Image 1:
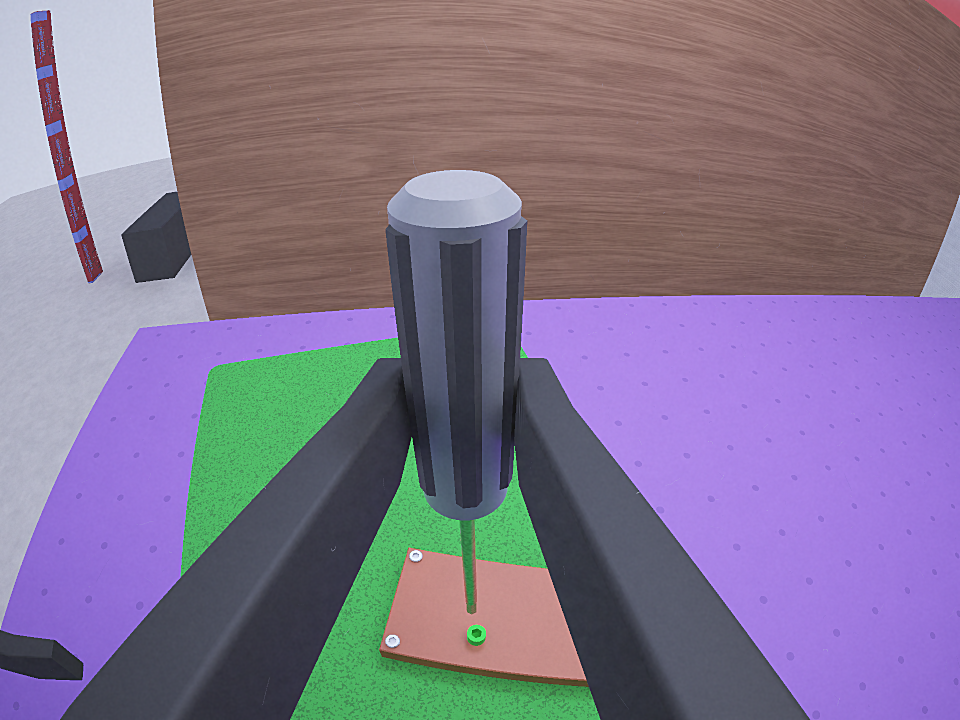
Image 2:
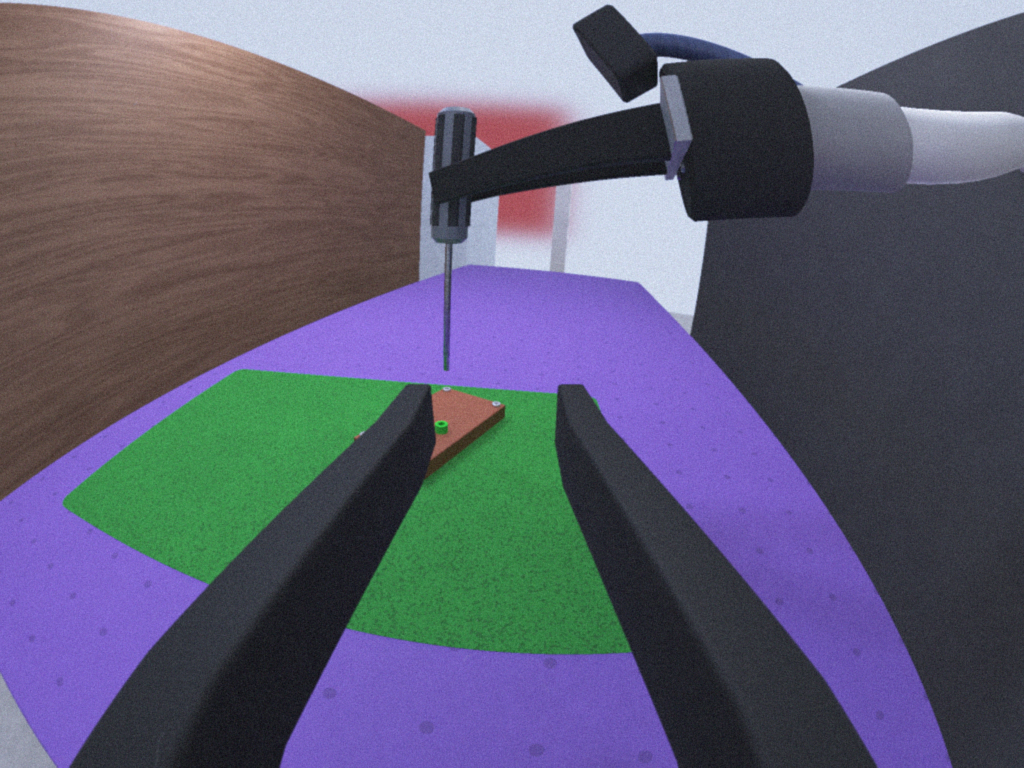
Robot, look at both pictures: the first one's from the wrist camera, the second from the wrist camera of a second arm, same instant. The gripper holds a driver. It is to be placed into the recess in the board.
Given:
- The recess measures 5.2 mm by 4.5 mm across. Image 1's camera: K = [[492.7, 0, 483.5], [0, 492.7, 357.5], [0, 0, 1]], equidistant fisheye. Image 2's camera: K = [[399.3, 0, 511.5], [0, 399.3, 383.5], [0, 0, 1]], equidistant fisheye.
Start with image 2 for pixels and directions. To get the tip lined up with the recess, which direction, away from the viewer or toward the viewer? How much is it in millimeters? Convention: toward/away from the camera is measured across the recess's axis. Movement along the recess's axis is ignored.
away, 5.5 mm
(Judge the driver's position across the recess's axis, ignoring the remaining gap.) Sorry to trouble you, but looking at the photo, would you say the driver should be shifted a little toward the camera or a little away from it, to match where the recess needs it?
away
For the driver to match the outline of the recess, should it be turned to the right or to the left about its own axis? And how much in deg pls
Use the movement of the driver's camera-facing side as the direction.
Hard to tell from this view: somewhere between 17 deg left and 11 deg right. I'd look again from closer, or from another side.
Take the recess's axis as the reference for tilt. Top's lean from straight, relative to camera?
3° toward the camera.
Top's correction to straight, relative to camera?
3° away from the camera.
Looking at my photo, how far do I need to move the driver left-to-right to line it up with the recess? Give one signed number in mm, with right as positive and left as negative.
-3.5 mm
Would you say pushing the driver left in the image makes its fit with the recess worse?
No
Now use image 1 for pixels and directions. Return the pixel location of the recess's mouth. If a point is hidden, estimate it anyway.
[476, 633]
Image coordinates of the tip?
[471, 609]
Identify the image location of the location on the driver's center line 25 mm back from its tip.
[470, 583]
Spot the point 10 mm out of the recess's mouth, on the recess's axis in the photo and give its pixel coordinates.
[477, 625]
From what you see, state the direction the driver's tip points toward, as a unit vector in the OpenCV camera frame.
[0.00, 0.78, 0.62]
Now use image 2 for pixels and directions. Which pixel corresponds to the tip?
[446, 370]
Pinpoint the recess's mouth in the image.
[441, 423]
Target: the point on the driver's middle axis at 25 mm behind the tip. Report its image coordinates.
[446, 332]
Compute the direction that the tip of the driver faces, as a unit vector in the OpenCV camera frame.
[-0.07, 0.90, 0.43]
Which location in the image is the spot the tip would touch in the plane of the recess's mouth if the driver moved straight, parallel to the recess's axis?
[446, 427]
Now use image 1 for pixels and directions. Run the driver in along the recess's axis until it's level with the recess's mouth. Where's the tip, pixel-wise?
[469, 644]
